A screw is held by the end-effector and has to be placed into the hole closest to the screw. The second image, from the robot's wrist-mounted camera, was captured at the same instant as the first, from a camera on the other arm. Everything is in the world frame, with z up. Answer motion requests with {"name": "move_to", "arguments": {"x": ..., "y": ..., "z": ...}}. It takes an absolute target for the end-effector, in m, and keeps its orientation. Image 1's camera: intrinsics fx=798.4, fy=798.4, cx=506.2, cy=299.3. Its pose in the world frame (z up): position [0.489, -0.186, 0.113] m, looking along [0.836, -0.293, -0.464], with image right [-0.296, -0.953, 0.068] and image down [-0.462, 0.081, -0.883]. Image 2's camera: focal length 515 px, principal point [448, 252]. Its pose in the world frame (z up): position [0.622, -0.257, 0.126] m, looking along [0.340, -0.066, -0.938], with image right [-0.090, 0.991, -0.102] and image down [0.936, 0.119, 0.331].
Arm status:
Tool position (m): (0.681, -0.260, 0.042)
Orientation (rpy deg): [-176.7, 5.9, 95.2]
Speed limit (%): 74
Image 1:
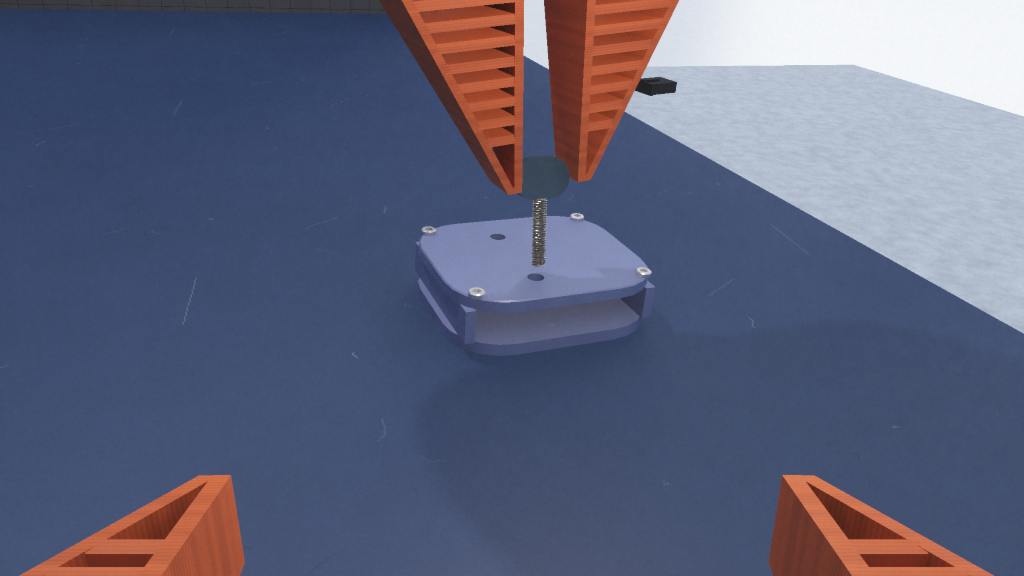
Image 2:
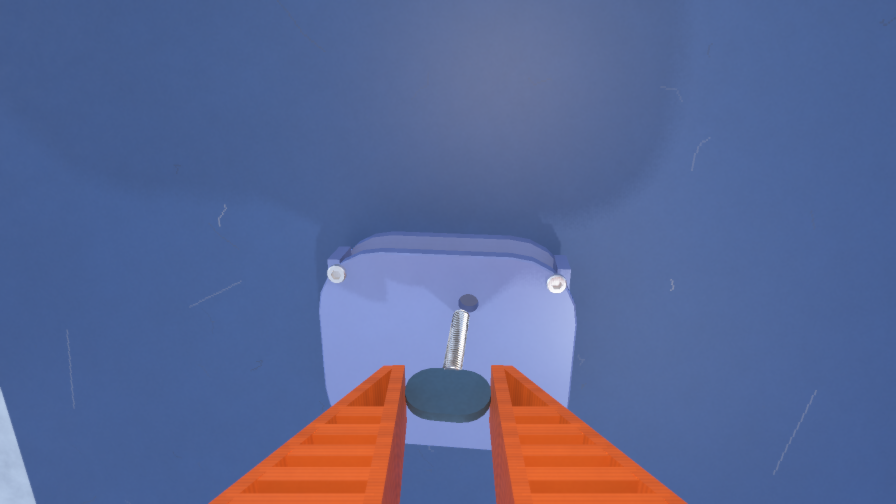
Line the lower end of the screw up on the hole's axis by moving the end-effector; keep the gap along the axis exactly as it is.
{"name": "move_to", "arguments": {"x": 0.679, "y": -0.259, "z": 0.042}}

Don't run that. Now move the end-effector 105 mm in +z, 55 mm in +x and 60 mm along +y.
{"name": "move_to", "arguments": {"x": 0.736, "y": -0.200, "z": 0.147}}
